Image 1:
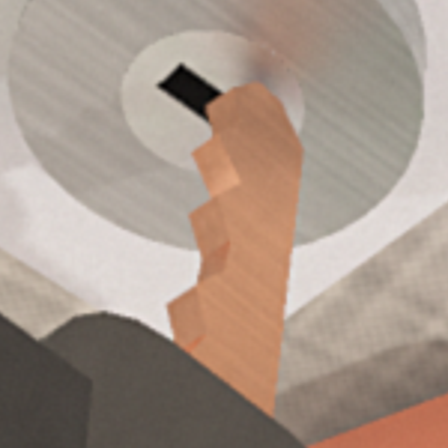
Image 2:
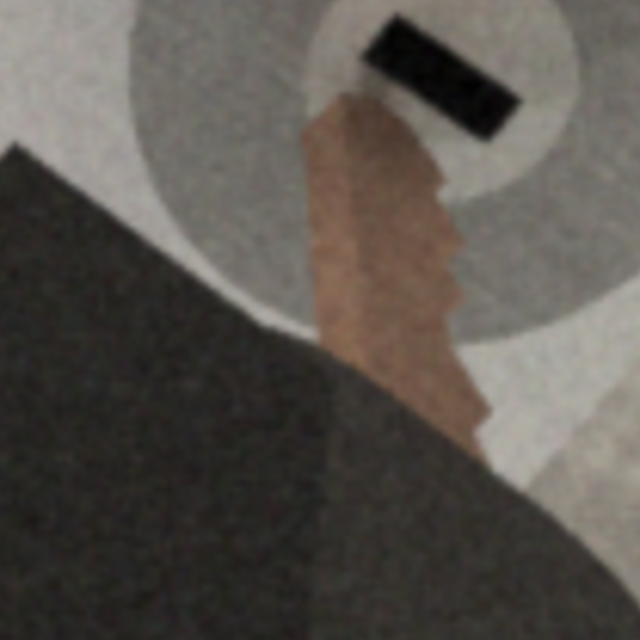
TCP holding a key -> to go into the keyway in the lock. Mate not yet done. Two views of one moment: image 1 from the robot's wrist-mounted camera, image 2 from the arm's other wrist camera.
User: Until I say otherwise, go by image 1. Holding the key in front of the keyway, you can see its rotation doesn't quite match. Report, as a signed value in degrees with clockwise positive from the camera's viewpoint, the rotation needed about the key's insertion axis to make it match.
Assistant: -5 degrees

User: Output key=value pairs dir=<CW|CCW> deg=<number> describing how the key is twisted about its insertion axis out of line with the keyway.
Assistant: dir=CW deg=5

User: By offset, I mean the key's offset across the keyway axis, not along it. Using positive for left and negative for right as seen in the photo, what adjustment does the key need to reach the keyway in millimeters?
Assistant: +3.2 mm

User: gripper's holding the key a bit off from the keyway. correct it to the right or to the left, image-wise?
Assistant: to the left

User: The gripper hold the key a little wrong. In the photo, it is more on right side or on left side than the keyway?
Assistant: Right side

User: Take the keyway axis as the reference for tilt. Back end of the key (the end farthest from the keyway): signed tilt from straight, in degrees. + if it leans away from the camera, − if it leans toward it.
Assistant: -2°

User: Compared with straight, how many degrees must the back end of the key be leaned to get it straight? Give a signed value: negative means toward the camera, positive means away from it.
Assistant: +2°

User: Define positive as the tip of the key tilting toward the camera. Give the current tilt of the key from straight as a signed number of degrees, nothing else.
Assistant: -2

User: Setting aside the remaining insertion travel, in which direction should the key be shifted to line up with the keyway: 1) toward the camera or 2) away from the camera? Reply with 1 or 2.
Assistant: 2

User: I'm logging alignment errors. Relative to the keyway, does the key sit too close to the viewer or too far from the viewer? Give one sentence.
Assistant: It sits too close to the viewer.
